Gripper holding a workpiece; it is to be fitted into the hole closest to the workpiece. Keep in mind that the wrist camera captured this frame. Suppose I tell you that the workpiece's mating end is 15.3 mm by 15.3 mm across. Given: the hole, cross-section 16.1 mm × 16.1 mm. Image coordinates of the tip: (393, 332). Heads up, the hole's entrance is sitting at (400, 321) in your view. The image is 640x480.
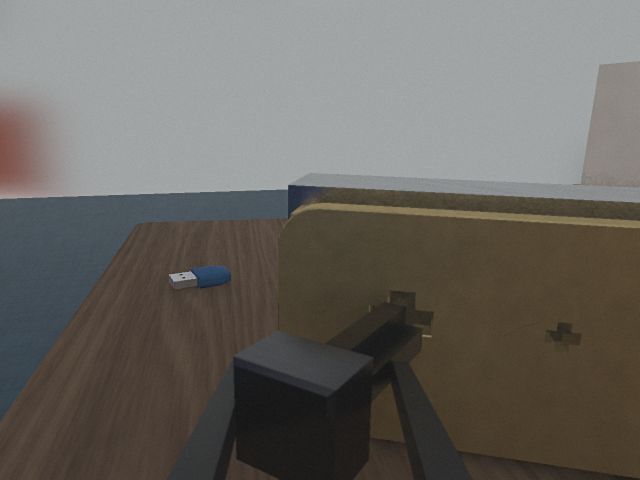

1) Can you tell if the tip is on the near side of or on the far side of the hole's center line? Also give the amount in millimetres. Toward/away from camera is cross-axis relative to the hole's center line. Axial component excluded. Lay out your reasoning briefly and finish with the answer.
Tip at (393, 332), hole at (400, 321)
Gap along the axis ≈ 4.2 mm
Pushed straight in, it lands at (394, 325)
Its miss has a component of 5.3 px to the far side
Scale that way ≈ 3.51 px/mm
Offset = 5.3 / 3.51 = 1.5 mm
So: far side, 1.5 mm
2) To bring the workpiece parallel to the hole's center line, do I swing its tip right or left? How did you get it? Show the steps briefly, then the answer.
Tip at (393, 332)
30 mm back along its center line: (334, 382)
If it were straight, that would be at (382, 397)
The difference has a component of 50.2 px left
At about 5.01 px/mm, that's 50.2 / 5.01 = 10.0 mm
Its rear end leans asin(10.0 / 30) = 19° that way, so its tip points right
So: left
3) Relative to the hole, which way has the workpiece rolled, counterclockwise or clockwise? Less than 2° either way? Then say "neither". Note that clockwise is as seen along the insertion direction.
neither
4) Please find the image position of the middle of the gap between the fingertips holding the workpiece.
(319, 370)
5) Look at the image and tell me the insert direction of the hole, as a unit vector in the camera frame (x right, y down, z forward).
[0.22, -0.26, 0.94]
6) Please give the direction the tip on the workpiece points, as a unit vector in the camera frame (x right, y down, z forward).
[0.53, -0.20, 0.83]
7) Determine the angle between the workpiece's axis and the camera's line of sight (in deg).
32°
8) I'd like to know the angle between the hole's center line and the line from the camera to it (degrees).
24°
